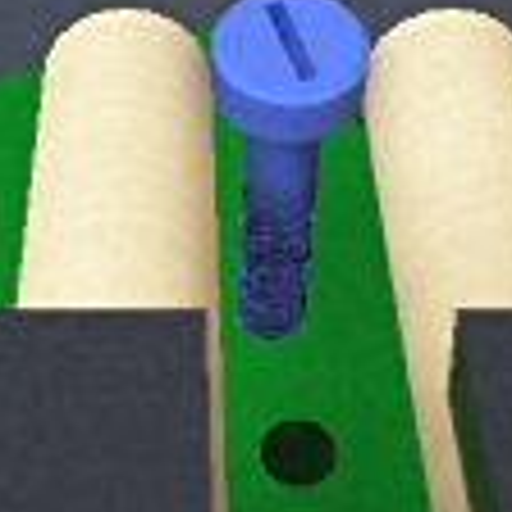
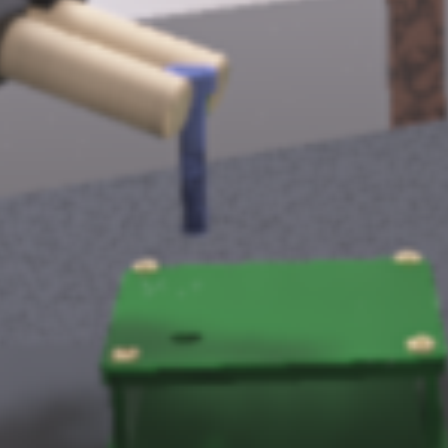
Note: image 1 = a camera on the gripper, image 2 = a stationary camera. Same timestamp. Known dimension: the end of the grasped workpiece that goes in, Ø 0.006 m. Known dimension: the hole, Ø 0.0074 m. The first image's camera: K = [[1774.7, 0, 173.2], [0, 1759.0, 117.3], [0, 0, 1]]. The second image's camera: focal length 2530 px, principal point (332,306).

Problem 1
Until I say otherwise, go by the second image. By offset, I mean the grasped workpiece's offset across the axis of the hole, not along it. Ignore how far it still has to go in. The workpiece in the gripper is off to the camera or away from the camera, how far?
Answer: Away from the camera, 2.4 mm.

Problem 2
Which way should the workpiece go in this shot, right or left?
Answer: It should go left.

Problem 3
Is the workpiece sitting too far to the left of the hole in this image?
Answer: No
